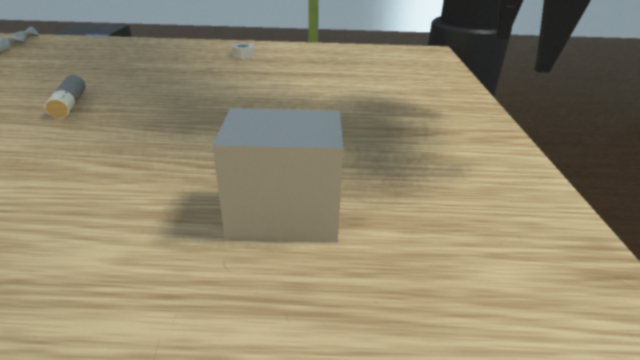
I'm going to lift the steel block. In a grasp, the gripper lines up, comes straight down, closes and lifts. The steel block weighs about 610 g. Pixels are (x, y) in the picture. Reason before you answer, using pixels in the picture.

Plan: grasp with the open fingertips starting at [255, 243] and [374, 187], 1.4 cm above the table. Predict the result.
Way in: clear.
The fingers overlap it by 3.2 cm from their tips.
They meet a corner or a slope.
That's too steep for friction to hold.
Answer: It slips out as the fingers close.
